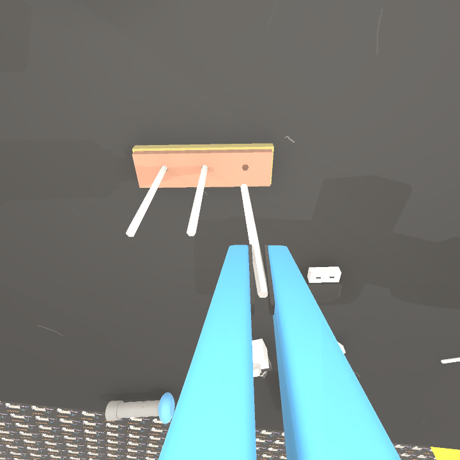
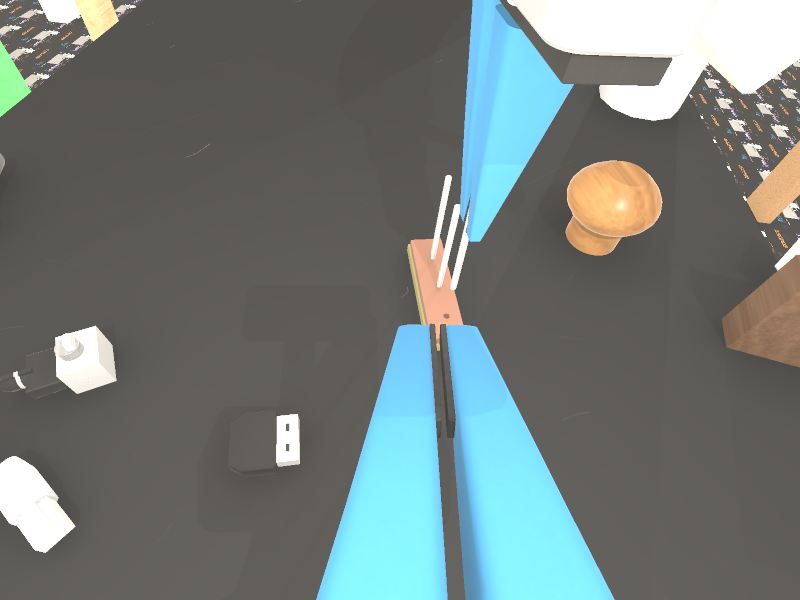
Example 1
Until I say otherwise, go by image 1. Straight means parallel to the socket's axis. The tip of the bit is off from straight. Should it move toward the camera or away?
away
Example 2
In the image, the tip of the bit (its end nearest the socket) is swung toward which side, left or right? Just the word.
left
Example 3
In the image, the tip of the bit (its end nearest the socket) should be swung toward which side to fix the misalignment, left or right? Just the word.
right
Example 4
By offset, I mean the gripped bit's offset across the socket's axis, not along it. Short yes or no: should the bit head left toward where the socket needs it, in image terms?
No
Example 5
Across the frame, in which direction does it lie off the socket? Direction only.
left
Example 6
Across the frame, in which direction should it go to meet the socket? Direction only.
right
